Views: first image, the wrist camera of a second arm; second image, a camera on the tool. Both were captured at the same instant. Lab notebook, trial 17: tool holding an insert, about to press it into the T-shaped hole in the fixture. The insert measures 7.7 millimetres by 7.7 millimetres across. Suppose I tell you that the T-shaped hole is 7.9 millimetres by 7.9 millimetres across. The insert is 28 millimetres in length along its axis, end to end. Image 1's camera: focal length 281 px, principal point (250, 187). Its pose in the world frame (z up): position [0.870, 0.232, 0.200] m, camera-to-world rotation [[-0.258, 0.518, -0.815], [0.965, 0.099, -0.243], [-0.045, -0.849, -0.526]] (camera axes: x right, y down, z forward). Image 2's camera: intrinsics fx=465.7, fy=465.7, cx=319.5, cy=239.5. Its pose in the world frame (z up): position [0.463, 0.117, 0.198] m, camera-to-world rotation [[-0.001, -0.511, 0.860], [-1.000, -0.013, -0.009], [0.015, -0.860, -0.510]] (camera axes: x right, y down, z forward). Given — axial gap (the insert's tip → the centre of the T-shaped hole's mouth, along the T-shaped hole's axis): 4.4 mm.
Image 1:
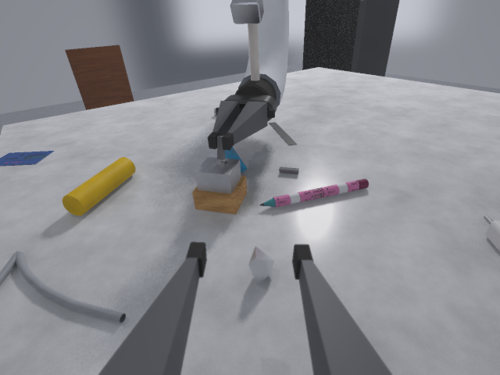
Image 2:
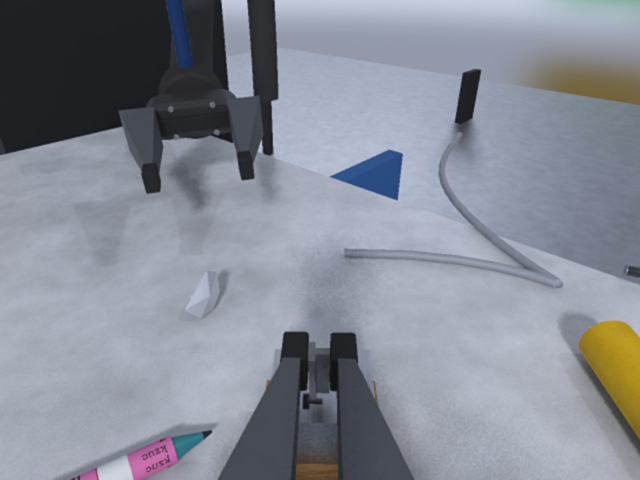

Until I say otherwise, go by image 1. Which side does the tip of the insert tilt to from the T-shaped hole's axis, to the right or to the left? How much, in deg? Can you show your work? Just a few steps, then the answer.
Tip at (220, 159)
20 mm back along its center line: (220, 142)
If it were straight, that would be at (219, 143)
The difference has a component of 1.9 px to the right
At about 0.87 px/mm, that's 1.9 / 0.87 = 2.2 mm
Its top leans asin(2.2 / 20) = 6° that way, so its tip points to the left
=> 6 degrees left
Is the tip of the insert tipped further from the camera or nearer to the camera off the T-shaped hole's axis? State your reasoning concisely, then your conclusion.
If it were straight, the insert would be seen about 64° from end-on
It's seen about 76° from end-on
Its top leans 76 - 64 = 12° further from the camera, so its tip points nearer to the camera
=> nearer
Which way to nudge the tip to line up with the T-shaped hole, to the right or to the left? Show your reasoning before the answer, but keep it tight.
Tip at (220, 159), T-shaped hole at (223, 162)
Gap along the axis ≈ 4.4 mm
Pushed straight in, it lands at (221, 162)
Its miss has a component of 2.7 px to the left
Scale that way ≈ 0.84 px/mm
Offset = 2.7 / 0.84 = 3.2 mm
=> right
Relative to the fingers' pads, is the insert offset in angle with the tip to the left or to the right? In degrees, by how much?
1 degree left
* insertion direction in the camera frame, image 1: [0.05, 0.85, 0.53]
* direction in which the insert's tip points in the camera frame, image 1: [-0.04, 0.94, 0.33]
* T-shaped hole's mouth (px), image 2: (312, 401)
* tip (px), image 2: (319, 390)
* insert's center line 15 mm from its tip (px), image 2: (319, 370)
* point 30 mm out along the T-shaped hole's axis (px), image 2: (313, 344)
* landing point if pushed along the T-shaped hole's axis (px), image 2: (319, 397)
